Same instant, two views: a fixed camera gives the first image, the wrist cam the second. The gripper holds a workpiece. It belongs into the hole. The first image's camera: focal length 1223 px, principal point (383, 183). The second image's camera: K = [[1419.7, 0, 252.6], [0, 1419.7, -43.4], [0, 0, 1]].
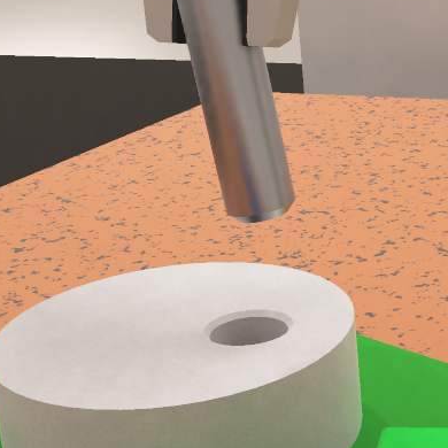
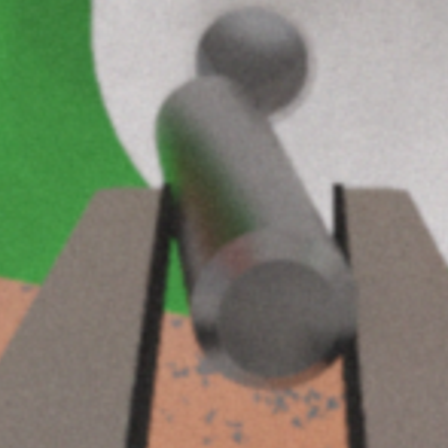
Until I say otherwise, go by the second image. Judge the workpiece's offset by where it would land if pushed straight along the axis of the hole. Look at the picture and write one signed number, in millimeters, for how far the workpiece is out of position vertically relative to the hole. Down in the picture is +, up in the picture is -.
+2.3 mm
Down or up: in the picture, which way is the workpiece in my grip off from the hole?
down
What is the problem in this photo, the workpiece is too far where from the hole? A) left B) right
A
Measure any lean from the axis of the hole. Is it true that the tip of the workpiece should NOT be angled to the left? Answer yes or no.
yes
